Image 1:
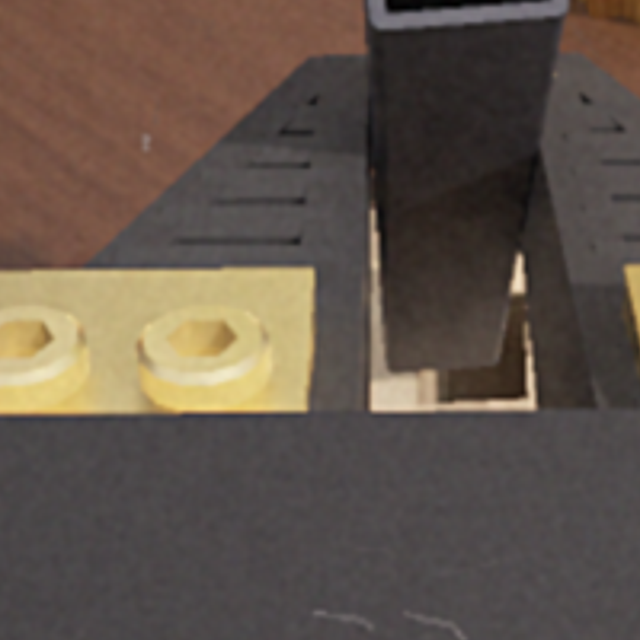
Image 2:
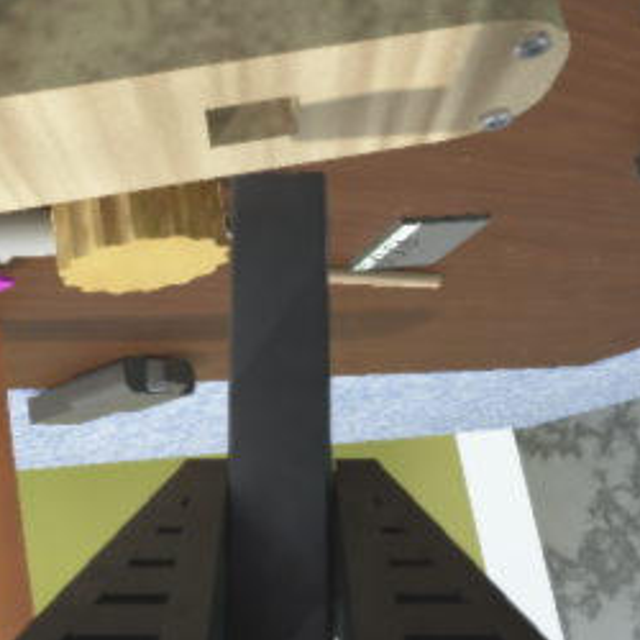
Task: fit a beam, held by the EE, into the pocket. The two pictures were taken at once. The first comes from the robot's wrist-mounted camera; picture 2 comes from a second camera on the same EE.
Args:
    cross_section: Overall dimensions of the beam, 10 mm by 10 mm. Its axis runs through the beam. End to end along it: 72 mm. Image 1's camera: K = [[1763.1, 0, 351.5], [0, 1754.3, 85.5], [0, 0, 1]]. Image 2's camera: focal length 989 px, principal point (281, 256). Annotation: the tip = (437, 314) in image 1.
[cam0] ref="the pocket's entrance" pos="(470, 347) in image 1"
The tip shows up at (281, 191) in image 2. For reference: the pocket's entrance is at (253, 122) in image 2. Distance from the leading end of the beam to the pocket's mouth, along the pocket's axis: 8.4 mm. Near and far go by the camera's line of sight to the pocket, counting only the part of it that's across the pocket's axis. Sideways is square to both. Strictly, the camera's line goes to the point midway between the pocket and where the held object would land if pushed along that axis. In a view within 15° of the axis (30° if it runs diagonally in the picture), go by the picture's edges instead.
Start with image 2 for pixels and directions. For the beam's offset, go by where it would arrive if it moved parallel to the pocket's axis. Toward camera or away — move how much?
1 mm toward the camera.
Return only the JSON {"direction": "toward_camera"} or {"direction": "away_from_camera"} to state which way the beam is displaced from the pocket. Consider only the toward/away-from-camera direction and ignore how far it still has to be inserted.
{"direction": "away_from_camera"}
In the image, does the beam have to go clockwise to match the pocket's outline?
Yes.
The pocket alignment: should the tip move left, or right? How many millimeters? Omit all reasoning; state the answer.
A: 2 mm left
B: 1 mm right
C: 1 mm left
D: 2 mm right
A
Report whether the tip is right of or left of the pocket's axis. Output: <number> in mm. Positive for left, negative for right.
-2
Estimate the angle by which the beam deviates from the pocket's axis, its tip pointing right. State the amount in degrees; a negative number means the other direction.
10
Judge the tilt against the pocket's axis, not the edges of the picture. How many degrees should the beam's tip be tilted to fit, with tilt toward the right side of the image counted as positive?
-10°
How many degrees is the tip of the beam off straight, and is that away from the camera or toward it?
3°, away from the camera
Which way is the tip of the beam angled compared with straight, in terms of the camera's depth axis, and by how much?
Away from the camera, 3°
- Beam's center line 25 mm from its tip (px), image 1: (442, 225)
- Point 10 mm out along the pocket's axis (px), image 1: (454, 315)
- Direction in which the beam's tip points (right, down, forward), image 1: [0.03, 0.39, 0.92]
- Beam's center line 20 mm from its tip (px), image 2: (281, 368)
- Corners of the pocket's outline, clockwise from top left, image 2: (204, 109), (299, 94), (297, 134), (210, 148)
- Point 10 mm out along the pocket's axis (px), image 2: (268, 204)
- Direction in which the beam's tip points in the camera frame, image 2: [0.00, -0.94, 0.33]
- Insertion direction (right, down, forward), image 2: [-0.17, -0.94, 0.29]
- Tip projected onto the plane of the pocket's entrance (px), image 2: (268, 122)
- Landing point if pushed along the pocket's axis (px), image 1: (451, 342)
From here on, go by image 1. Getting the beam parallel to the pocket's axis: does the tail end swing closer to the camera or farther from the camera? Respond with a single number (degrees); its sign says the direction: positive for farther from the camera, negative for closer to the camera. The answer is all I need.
6
